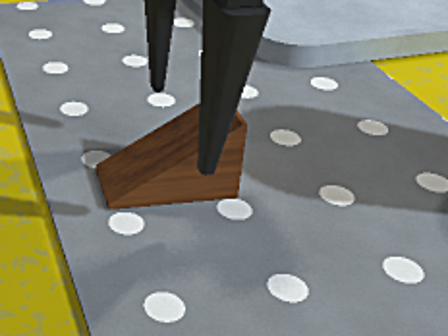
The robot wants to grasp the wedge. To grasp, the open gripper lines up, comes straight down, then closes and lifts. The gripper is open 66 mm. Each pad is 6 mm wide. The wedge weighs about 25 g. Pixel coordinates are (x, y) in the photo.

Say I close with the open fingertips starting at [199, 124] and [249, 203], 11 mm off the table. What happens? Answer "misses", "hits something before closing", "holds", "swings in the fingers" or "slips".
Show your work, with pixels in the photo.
Way in: clear.
The fingers overlap it by 28 mm from their tips.
Width at the pads: 30 mm
Once gripped, the pads press on it head-on.
Weight: about 25 g
Center of mass: [184, 158], 18 mm horizontally from the middle of where it's gripped
The pads can hold that.
Answer: holds
